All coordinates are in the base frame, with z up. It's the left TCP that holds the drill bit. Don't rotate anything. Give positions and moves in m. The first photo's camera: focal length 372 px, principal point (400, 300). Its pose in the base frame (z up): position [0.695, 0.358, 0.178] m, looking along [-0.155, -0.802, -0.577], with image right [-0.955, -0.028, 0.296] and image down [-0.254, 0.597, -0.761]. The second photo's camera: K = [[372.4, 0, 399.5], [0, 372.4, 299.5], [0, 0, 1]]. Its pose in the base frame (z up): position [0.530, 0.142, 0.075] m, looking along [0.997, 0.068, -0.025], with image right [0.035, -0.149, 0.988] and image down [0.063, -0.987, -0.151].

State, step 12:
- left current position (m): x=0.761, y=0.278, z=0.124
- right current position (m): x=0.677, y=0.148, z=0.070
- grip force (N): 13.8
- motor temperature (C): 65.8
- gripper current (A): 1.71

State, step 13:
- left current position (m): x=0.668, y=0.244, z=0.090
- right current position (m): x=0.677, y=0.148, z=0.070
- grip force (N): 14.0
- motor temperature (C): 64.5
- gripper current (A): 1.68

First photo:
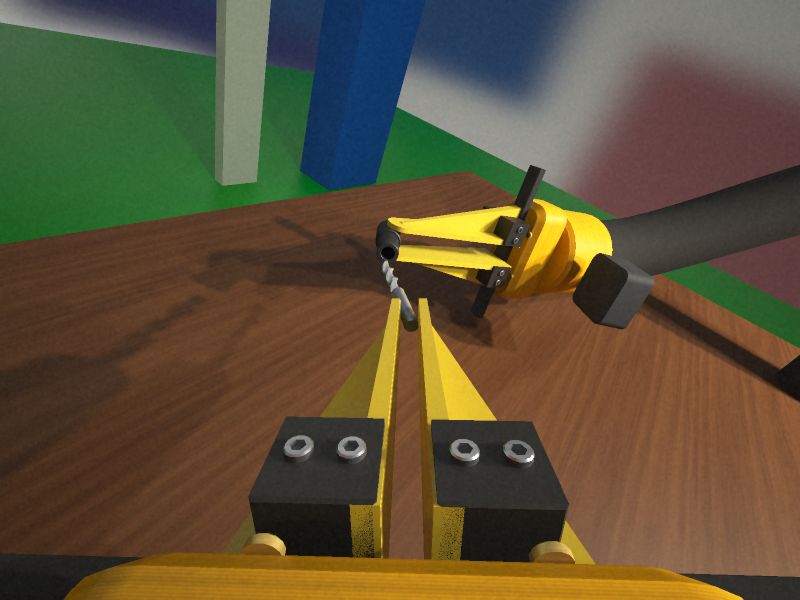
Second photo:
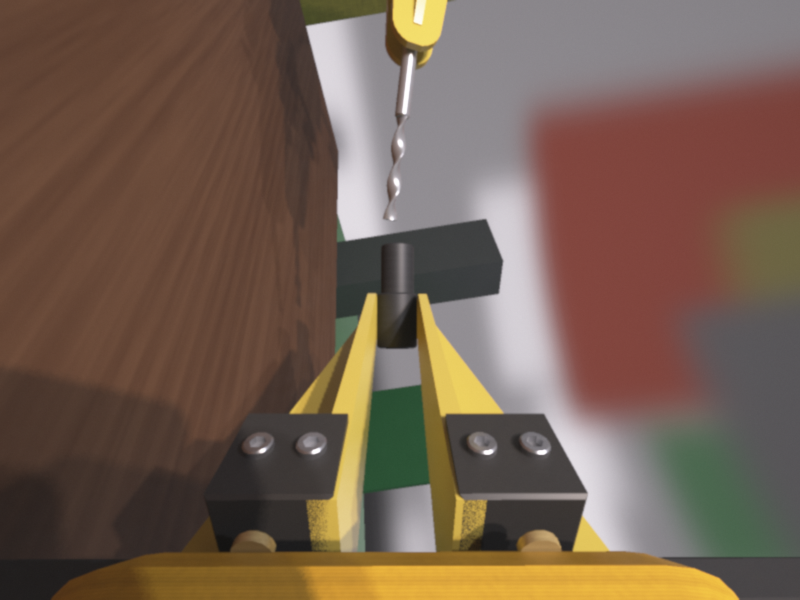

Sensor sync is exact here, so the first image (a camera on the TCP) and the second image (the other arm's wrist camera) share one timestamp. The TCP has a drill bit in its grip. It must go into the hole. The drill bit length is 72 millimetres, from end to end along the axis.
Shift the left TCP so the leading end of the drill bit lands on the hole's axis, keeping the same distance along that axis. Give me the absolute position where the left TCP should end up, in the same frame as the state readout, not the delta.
x=0.668, y=0.244, z=0.093
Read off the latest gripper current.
1.68 A
